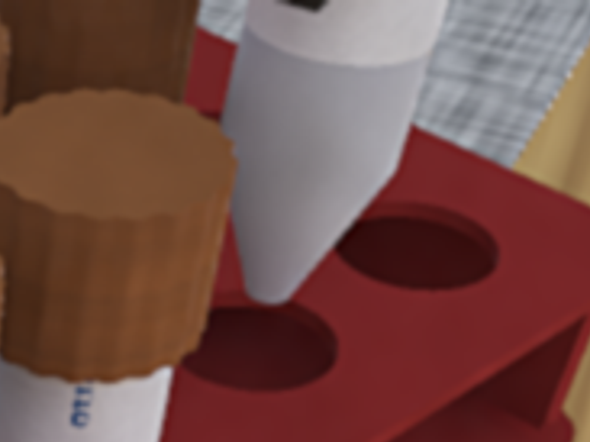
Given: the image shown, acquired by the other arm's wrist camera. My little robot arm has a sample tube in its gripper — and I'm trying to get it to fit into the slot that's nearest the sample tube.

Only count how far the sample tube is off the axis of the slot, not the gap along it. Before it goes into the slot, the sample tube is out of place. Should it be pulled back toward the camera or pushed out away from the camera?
Pulled back
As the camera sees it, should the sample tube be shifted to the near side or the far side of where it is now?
the near side
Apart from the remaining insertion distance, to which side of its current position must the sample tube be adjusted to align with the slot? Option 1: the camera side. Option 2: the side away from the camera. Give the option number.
1
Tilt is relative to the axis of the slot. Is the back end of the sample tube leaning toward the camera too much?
No
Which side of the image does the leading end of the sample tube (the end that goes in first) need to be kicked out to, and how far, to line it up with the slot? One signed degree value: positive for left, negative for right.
-2°
